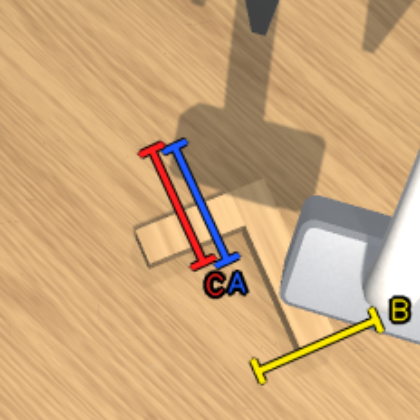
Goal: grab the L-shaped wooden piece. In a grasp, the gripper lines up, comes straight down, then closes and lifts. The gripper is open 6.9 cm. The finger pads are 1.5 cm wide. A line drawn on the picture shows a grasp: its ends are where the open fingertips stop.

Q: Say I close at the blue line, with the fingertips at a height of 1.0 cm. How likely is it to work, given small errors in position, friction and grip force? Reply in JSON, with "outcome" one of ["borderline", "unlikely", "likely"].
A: {"outcome": "likely"}
